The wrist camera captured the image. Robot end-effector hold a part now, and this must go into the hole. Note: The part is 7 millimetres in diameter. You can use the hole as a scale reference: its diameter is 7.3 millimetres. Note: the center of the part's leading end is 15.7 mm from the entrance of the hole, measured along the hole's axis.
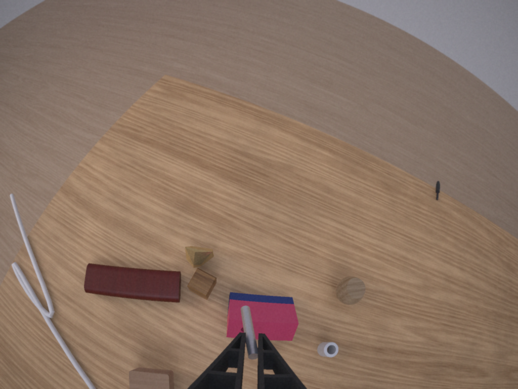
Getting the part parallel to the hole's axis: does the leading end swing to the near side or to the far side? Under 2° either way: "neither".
neither

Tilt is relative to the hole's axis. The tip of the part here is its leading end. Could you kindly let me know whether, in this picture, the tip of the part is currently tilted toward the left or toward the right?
The tip is tilted toward the left.

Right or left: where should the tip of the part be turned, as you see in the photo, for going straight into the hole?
right

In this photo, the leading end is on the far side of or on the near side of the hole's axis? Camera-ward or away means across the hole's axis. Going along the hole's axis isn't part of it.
Near side
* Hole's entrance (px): (244, 329)
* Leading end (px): (245, 308)
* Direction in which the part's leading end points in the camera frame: [-0.16, -0.35, 0.92]
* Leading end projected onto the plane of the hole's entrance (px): (245, 295)
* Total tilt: 6°
